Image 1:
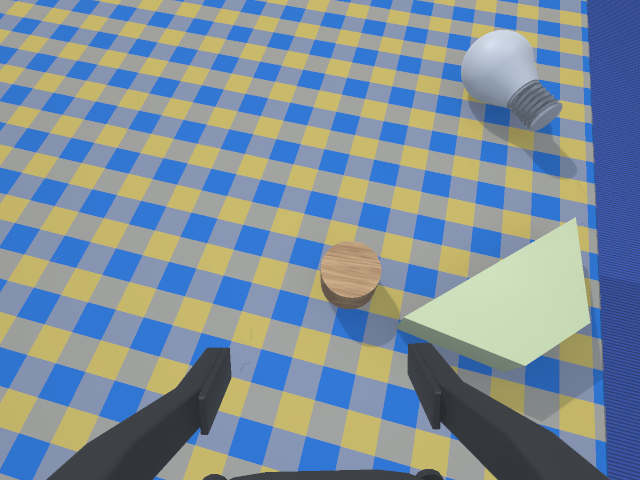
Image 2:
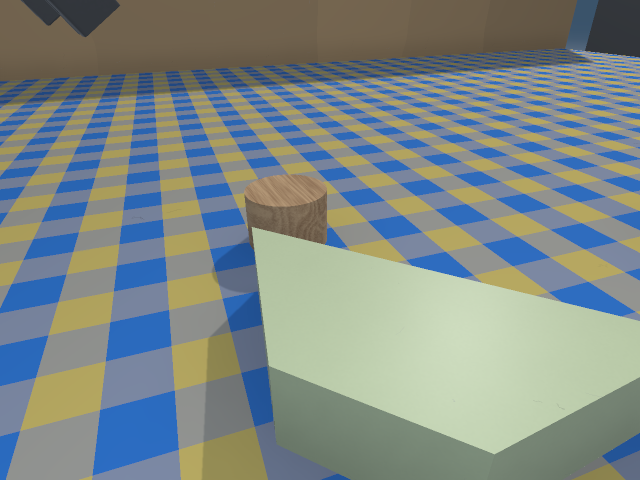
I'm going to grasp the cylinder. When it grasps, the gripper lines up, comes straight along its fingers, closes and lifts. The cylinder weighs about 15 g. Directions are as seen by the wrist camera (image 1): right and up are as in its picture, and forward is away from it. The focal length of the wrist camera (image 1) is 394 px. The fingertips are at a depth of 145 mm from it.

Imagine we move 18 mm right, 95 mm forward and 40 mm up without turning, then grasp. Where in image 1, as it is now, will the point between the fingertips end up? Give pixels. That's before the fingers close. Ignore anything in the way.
(349, 247)

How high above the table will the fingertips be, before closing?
24 mm

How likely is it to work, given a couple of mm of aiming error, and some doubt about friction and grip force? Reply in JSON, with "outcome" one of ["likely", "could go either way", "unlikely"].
{"outcome": "could go either way"}
